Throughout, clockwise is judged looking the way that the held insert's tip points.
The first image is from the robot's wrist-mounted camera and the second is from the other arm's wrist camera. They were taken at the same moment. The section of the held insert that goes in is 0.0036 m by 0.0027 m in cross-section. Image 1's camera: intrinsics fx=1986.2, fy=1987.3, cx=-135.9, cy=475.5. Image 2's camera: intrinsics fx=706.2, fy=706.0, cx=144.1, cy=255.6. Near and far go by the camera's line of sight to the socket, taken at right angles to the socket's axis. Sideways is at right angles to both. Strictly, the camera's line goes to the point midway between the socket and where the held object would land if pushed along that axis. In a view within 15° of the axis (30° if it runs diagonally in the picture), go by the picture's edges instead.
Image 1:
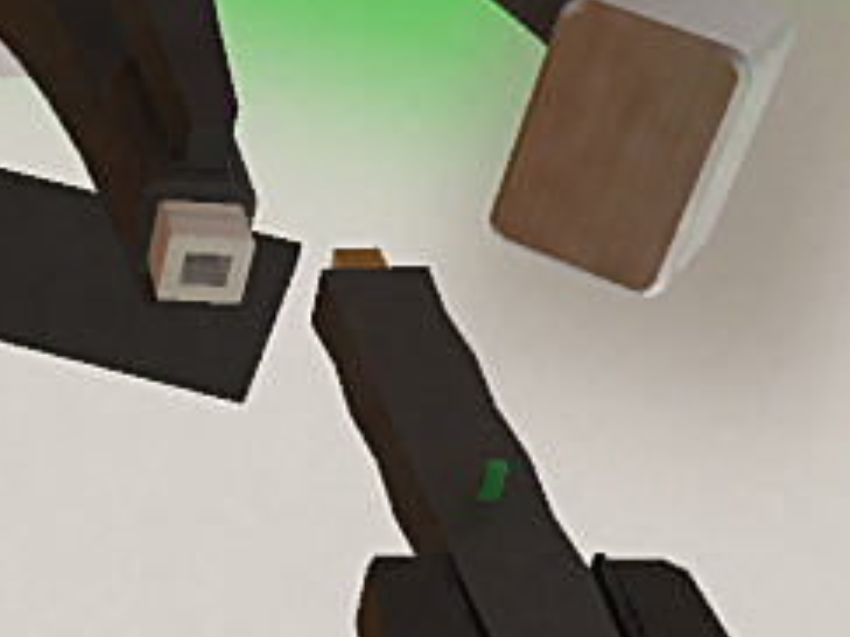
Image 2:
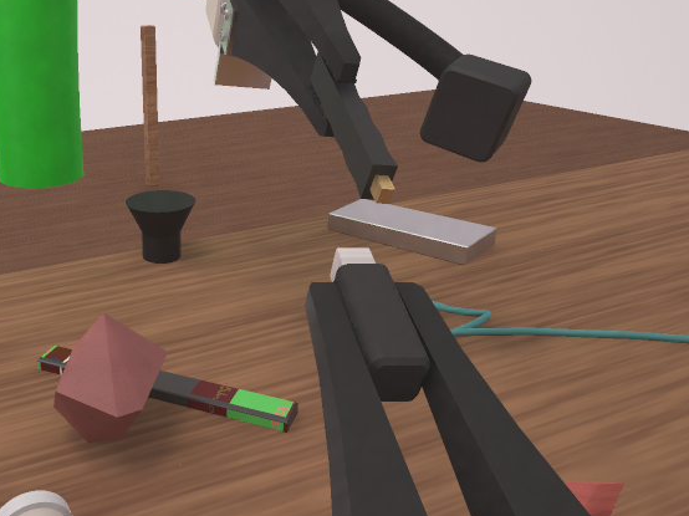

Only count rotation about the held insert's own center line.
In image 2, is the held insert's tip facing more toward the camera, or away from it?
toward
